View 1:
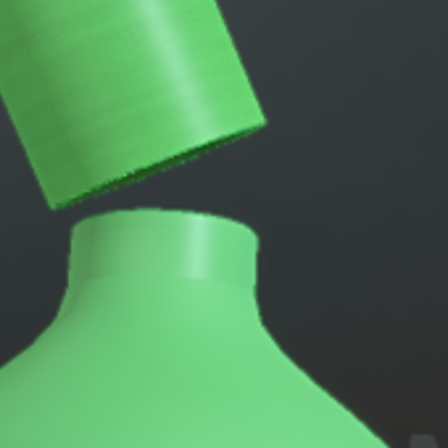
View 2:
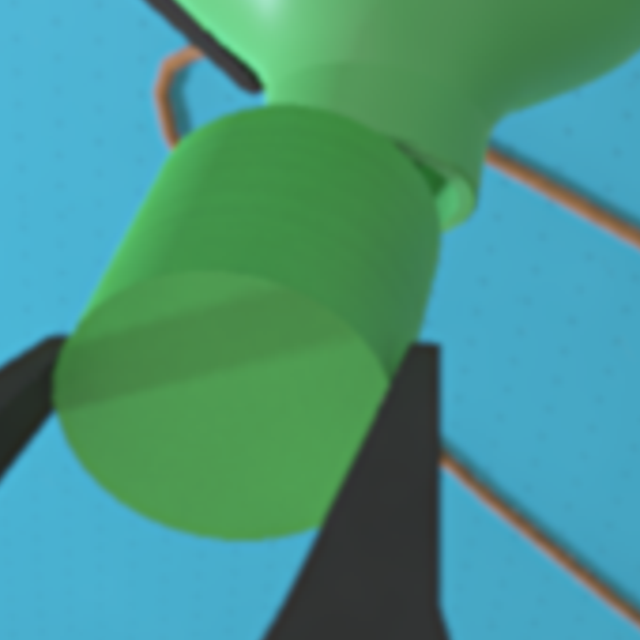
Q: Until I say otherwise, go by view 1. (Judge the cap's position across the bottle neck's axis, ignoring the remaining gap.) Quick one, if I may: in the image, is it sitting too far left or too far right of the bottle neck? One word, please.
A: left
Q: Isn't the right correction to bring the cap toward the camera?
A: No
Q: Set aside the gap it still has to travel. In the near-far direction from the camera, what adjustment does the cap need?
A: Move it farther from the camera.
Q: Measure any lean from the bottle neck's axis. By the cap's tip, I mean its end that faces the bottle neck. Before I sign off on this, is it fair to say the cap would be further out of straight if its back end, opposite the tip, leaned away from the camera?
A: No
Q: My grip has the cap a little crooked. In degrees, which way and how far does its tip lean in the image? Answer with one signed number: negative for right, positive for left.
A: -26°
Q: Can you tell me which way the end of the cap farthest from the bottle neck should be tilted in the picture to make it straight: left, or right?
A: Right
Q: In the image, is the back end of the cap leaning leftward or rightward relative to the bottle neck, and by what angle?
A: Leftward, 26°
